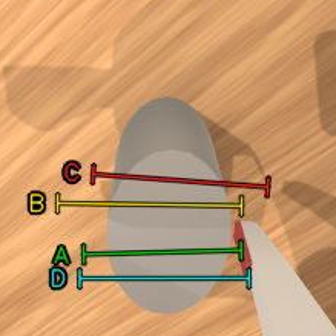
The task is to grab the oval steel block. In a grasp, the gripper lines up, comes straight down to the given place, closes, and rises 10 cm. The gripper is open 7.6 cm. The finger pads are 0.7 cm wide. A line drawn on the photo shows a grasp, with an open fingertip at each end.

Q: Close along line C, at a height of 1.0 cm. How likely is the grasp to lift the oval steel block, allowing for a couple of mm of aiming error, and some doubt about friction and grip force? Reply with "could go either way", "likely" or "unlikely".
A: likely
